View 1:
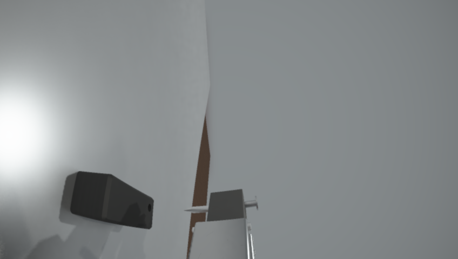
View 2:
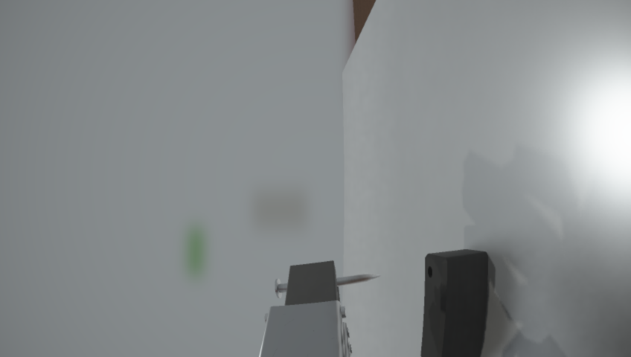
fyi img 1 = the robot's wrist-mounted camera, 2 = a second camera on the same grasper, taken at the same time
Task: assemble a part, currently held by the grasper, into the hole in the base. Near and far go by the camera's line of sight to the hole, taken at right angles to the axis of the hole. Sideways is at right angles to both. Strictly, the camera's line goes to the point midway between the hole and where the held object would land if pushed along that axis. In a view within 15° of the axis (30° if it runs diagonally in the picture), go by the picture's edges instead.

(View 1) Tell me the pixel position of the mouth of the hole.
[149, 207]
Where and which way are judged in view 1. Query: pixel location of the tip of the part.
[184, 210]
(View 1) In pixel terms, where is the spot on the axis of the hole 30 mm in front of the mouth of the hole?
[186, 210]
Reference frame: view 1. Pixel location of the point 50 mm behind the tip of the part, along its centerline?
[250, 203]
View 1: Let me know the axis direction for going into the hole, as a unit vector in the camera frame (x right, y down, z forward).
[-1.00, 0.03, 0.01]
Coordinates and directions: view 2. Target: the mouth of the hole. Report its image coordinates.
[430, 271]
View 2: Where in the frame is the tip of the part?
[380, 275]
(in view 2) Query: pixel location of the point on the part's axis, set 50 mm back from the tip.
[286, 287]
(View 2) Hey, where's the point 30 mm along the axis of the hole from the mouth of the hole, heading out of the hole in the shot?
[377, 277]
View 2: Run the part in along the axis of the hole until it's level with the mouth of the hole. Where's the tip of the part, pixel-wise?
[430, 270]
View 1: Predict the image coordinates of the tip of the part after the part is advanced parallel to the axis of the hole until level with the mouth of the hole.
[150, 208]
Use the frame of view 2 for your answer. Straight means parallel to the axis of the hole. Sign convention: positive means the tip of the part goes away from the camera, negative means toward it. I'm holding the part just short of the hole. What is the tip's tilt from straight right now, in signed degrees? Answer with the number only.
-6
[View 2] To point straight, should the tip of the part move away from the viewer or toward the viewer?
away
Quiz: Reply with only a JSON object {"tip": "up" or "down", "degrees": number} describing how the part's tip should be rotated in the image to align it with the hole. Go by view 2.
{"tip": "down", "degrees": 6}
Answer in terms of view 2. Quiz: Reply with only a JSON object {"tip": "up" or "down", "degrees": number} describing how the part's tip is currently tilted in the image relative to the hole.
{"tip": "up", "degrees": 6}
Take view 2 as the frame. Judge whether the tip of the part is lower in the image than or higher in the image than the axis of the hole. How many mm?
Higher, 0.8 mm
